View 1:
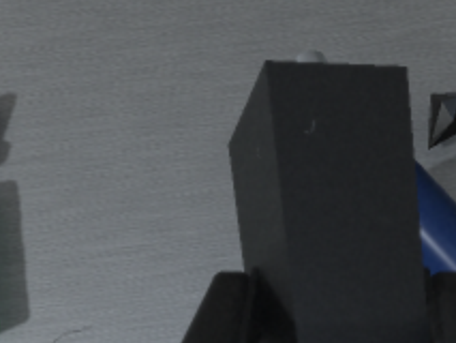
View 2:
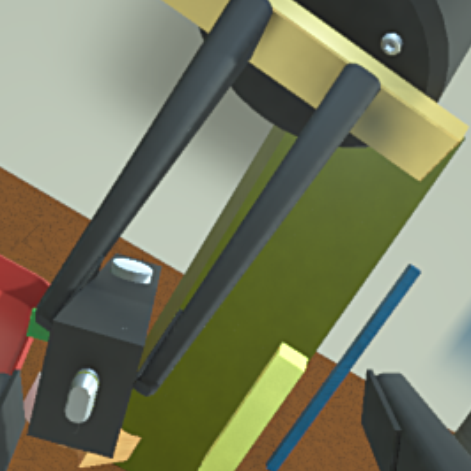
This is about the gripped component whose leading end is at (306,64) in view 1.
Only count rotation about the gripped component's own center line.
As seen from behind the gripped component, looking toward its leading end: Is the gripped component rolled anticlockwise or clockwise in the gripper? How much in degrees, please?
clockwise, 16 degrees
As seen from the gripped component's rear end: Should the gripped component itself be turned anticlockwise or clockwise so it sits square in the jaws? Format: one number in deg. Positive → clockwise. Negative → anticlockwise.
-16
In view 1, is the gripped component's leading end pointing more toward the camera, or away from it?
away
